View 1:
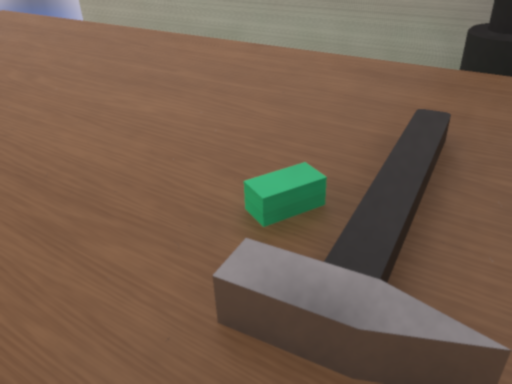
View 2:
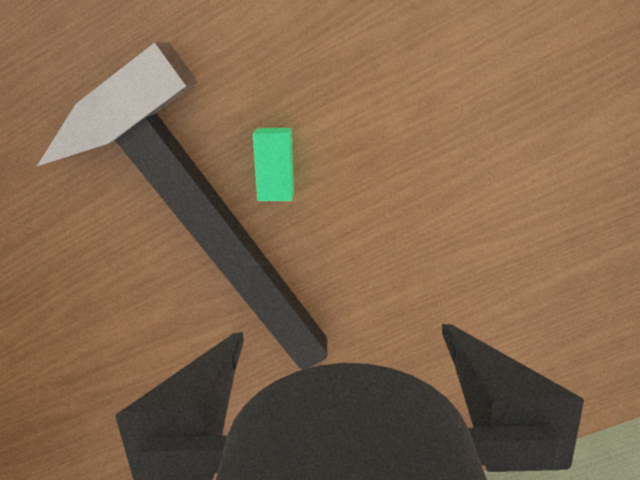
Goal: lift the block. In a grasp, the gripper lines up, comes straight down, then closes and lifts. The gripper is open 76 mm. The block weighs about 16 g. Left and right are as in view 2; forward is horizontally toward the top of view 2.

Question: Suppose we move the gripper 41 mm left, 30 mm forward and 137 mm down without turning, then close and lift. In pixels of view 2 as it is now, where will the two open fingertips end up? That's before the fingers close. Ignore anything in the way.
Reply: [211, 171] and [331, 164]

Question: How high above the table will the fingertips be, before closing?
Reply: 14 mm

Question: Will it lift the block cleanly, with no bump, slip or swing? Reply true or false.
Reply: true

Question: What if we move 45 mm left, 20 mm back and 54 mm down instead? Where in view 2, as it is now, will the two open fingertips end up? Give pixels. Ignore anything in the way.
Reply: [174, 309] and [323, 302]

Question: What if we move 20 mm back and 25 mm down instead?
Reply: [255, 342] and [424, 336]
